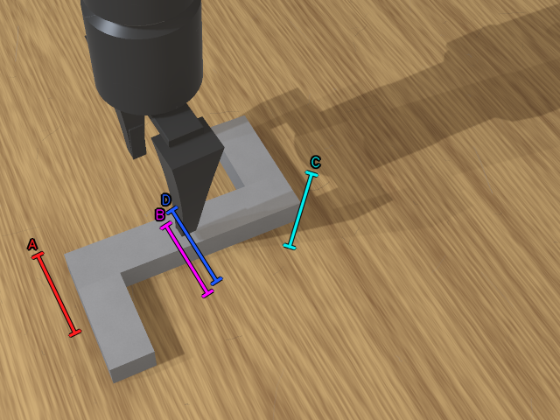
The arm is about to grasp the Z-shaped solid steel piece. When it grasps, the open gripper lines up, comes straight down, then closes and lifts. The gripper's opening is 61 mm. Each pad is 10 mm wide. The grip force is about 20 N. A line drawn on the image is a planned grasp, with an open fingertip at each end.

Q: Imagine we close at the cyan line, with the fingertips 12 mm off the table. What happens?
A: It slips out as the fingers close.
